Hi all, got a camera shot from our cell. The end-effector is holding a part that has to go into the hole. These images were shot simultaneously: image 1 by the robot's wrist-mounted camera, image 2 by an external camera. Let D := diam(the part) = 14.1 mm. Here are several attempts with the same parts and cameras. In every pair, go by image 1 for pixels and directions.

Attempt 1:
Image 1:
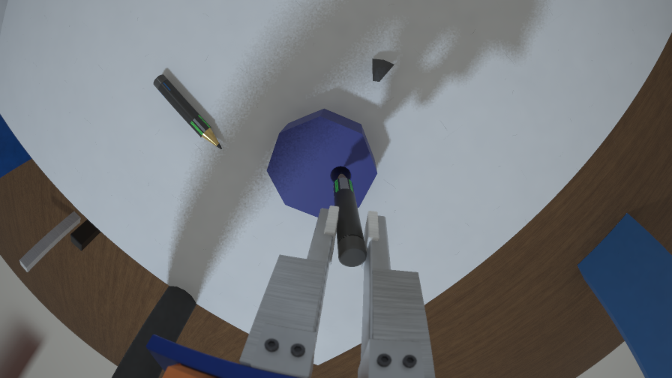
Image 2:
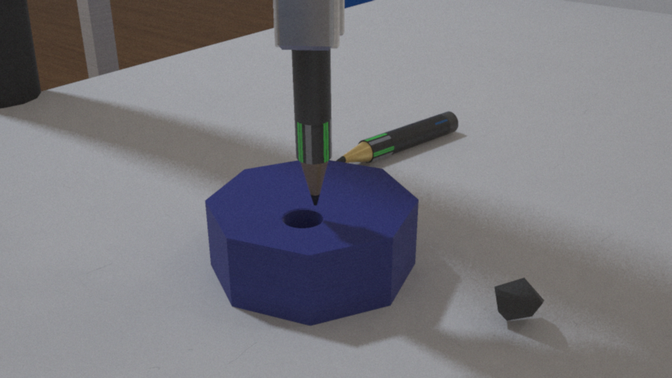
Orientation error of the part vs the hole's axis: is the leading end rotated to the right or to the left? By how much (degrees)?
6 degrees left
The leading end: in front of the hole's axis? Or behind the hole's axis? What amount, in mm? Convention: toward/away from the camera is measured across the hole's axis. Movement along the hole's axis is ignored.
5 mm in front
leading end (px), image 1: (341, 173)
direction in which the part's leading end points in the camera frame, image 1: [-0.04, -0.46, 0.88]

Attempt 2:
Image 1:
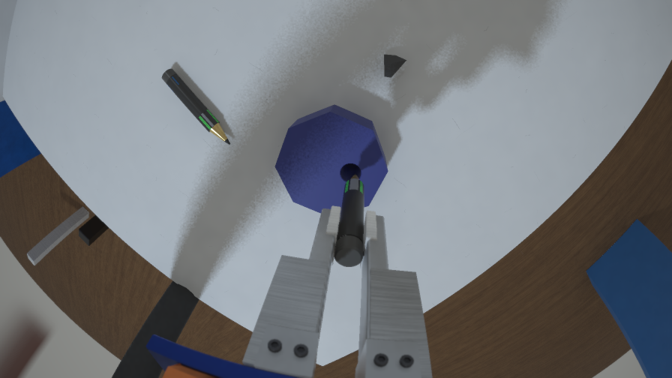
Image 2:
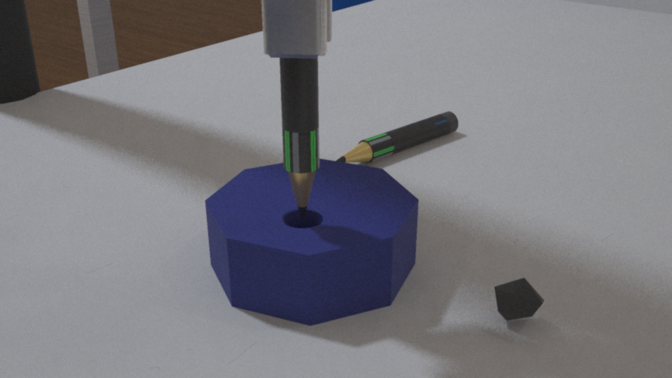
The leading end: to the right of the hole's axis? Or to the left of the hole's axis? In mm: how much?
4 mm right
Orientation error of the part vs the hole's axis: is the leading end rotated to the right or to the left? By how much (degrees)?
0 degrees
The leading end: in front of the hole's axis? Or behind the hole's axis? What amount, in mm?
0 mm
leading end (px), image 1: (355, 174)
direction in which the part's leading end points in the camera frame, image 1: [0.09, -0.45, 0.89]

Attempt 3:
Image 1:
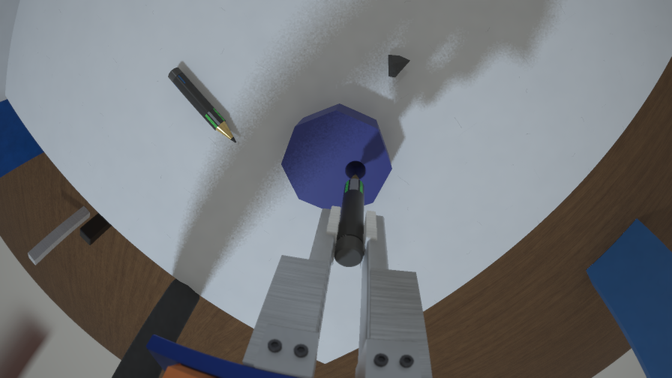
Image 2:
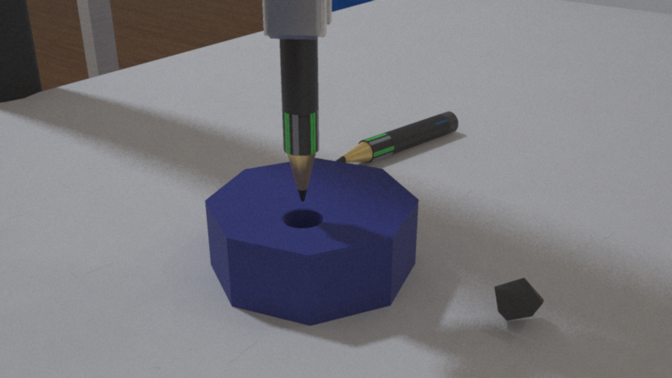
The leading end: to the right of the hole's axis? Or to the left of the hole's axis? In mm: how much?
0 mm
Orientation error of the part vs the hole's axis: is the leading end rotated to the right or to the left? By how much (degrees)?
0 degrees
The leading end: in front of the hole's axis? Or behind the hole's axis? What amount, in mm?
0 mm
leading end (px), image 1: (355, 174)
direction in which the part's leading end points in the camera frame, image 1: [0.09, -0.45, 0.89]

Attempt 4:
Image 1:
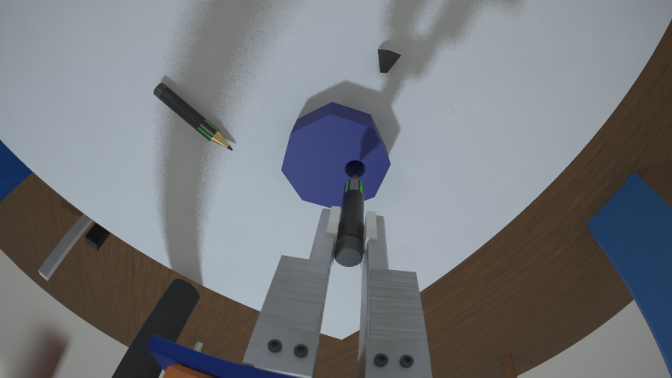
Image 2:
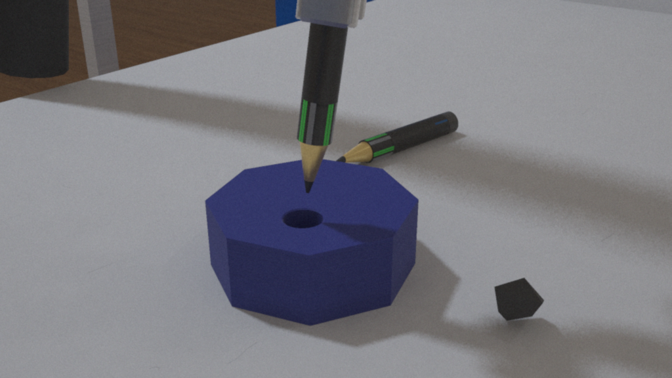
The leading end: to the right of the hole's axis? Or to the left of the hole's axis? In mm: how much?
0 mm
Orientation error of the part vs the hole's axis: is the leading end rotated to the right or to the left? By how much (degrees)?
3 degrees right
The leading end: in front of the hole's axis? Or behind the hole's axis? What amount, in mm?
2 mm in front
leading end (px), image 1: (355, 174)
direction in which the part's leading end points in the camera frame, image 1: [0.09, -0.45, 0.89]
